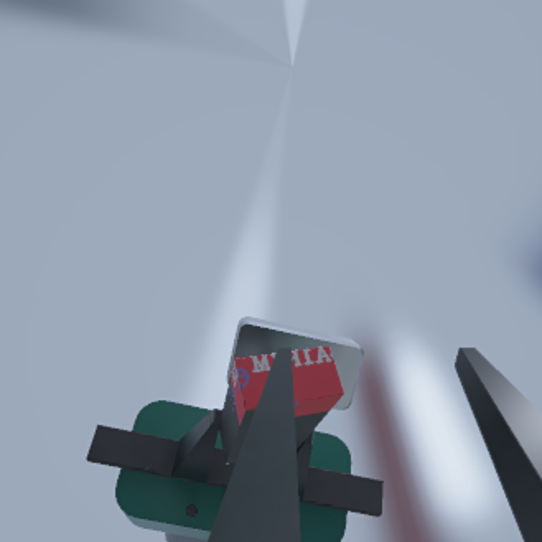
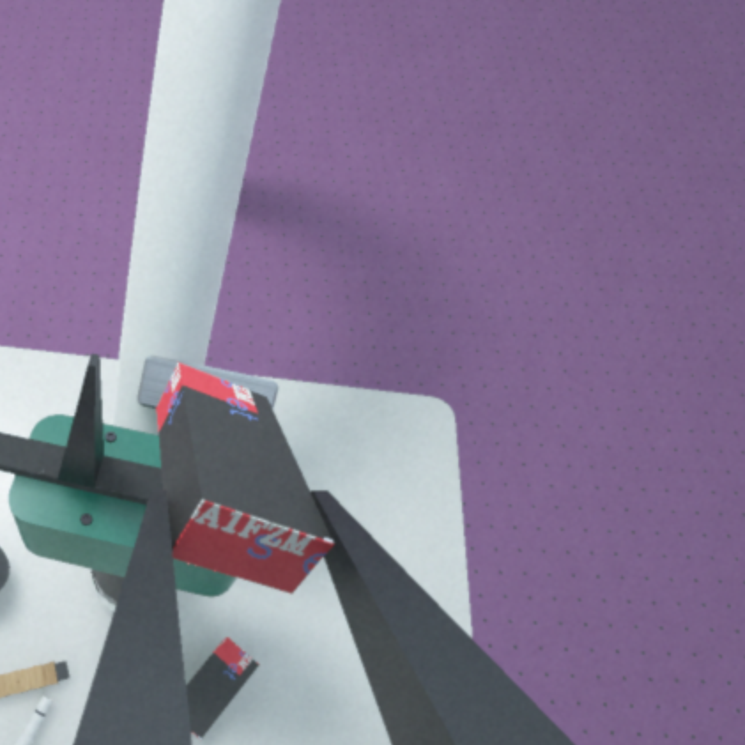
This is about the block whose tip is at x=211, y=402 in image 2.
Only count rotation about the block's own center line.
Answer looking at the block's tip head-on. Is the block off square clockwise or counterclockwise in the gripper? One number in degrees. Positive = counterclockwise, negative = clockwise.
22
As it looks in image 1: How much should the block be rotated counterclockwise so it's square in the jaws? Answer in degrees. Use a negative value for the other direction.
-22
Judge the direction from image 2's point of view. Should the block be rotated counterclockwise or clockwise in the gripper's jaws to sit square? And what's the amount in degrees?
counterclockwise, 22°
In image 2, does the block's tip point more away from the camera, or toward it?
away
